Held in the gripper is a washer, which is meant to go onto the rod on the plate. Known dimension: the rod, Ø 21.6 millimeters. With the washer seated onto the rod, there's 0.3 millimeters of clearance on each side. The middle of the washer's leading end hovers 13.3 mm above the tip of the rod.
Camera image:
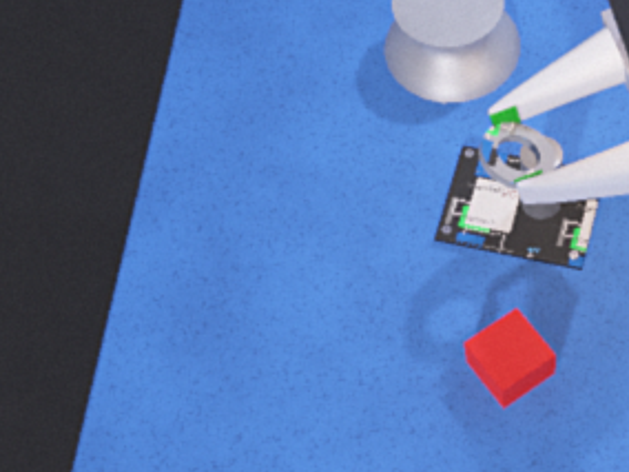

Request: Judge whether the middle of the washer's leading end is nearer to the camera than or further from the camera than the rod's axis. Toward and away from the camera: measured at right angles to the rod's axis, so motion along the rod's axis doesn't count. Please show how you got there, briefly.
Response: Lower end at [515, 159], rod at [541, 153]
Gap along the axis ≈ 13.3 mm
Pushed straight on, it lands at [516, 174]
Its miss has a component of 19.8 px nearer to the camera
Scale that way ≈ 1.68 px/mm
Offset = 19.8 / 1.68 = 11.8 mm
Final answer: Nearer
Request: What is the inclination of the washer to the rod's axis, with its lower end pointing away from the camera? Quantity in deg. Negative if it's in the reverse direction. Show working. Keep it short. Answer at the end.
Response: Lower end at [515, 159]
10 mm back along its center line: [521, 146]
If it were straight, that would be at [515, 148]
The difference has a component of 1.8 px further from the camera
At about 1.74 px/mm, that's 1.8 / 1.74 = 1.0 mm
Its upper end leans asin(1.0 / 10) = 6° that way, so its lower end points nearer to the camera
Final answer: -6
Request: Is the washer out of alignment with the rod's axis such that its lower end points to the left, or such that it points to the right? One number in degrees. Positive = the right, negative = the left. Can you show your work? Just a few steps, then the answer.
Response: Lower end at [515, 159]
10 mm back along its center line: [521, 146]
If it were straight, that would be at [515, 148]
The difference has a component of 6.1 px to the right
At about 2.06 px/mm, that's 6.1 / 2.06 = 3.0 mm
Its upper end leans asin(3.0 / 10) = 17° that way, so its lower end points to the left
Final answer: -17
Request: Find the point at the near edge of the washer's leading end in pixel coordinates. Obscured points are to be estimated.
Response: [517, 190]
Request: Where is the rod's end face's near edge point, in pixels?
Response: [541, 172]
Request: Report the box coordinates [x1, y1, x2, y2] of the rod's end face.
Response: [519, 136, 562, 171]
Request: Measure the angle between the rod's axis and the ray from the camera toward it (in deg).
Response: 33
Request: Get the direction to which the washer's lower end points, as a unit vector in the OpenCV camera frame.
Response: [-0.31, 0.51, 0.81]
